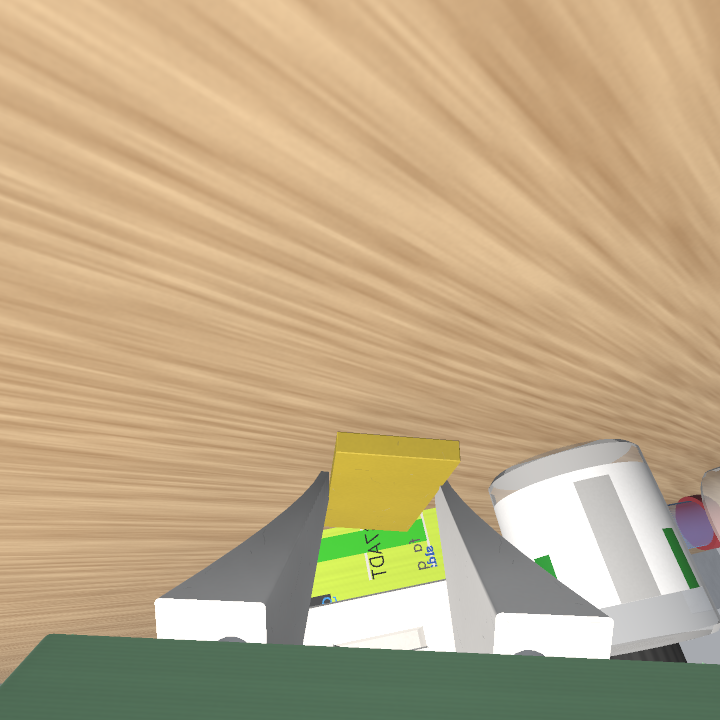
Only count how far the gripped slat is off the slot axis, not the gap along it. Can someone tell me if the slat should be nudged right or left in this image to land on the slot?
It should be nudged right.
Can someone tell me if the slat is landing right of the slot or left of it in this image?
It's landing left of it.
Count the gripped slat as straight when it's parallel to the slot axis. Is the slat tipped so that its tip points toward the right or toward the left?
Its tip points toward the left.
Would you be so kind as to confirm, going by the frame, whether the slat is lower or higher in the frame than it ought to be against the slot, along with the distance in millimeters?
Higher, 35.2 mm
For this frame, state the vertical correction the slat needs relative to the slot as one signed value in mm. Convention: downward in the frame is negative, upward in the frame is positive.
-35.2 mm
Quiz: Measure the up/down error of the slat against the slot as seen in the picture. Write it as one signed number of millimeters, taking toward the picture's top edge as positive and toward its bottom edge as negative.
+35.2 mm
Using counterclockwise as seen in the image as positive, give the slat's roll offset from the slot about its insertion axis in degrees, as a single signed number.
-12.9
